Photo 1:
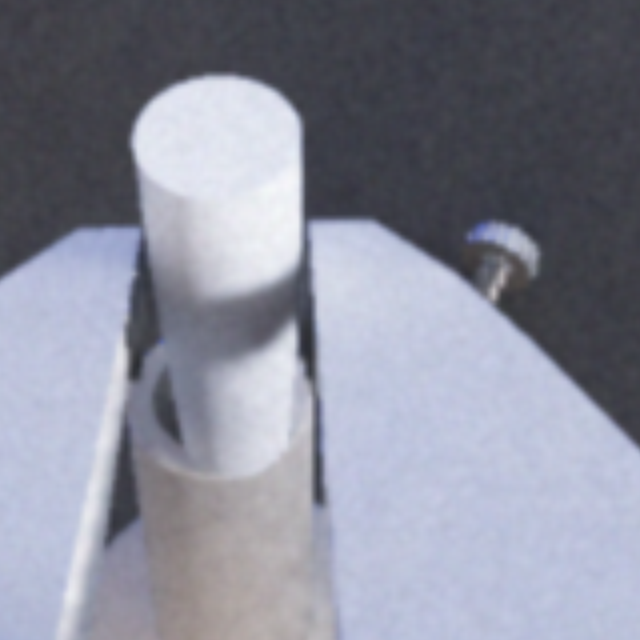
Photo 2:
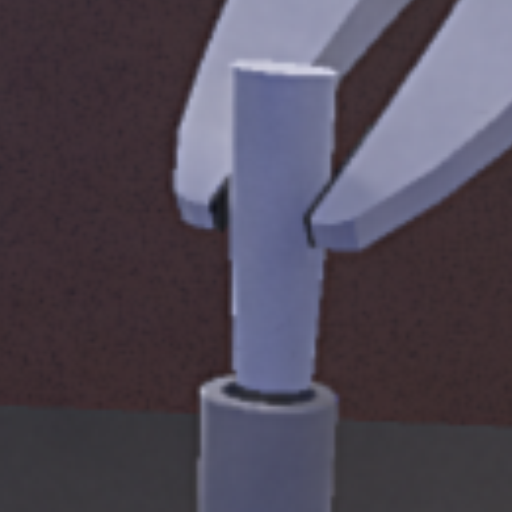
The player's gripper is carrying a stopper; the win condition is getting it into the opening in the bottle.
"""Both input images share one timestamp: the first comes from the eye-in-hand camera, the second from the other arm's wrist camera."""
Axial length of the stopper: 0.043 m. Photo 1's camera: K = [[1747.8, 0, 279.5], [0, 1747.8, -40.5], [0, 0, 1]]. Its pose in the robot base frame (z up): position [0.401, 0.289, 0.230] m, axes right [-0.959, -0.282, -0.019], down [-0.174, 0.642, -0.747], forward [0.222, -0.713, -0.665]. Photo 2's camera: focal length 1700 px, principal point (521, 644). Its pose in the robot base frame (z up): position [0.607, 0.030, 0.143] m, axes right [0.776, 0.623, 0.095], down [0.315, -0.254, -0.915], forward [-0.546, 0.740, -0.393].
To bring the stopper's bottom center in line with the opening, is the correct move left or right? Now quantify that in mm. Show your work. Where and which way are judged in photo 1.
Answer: Bottom at (235, 430), opening at (218, 396)
Gap along the axis ≈ 0.2 mm
Pushed straight in, it lands at (235, 431)
Its miss has a component of 14.5 px right
Scale that way ≈ 9.93 px/mm
Offset = 14.5 / 9.93 = 1.5 mm
So: Left, 1.5 mm
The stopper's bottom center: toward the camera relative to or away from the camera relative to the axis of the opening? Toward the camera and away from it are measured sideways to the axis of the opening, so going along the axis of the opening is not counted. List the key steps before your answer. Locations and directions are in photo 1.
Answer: Photo 1: bottom at (235, 430), opening at (218, 396)
Photo 2: bottom at (273, 382), opening at (269, 391)
Let g be the gap along the axis, d the offset away from photo 1's camera, and s the offset to the right in photo 1
s ≈ 1.5 mm
In photo 1 it looks -3.5 mm out along the axis: 0.57 g + 0.82 d - 0.01 s = -3.5
In photo 2 it looks 1.4 mm out along the axis: 0.96 g - 0.24 d + 0.11 s = 1.4
Solving: g = 0.2 mm, d = -4.4 mm
So: Toward
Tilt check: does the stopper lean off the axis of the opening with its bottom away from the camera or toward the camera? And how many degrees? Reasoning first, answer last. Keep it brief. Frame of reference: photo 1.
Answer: If it were straight, the stopper would be seen about 33° from end-on
It's seen about 34° from end-on
Its top leans 34 - 33 = 1° away from the camera, so its bottom points toward the camera
So: Toward, 1°
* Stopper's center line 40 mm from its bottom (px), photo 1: (218, 158)
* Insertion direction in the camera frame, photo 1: [0.02, 0.75, 0.66]
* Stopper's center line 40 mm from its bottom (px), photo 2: (283, 89)
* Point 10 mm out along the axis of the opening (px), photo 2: (272, 321)
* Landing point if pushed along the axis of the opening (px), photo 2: (273, 383)
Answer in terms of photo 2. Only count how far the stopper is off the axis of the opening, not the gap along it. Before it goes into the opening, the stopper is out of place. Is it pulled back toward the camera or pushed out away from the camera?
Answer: Pushed out
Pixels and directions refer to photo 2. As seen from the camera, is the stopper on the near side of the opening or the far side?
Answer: far
